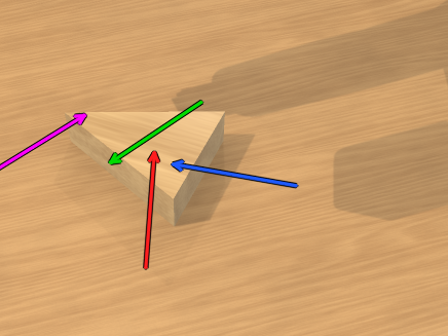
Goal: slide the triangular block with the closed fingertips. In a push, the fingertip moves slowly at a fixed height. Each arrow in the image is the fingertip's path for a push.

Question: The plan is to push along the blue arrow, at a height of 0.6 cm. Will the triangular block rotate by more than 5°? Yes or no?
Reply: No
